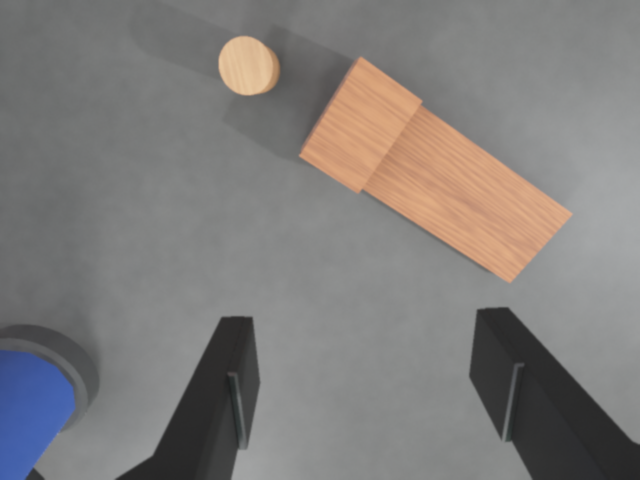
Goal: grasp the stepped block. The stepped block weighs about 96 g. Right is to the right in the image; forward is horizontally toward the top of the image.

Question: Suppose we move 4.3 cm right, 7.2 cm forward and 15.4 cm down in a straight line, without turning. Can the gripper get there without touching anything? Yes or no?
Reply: No
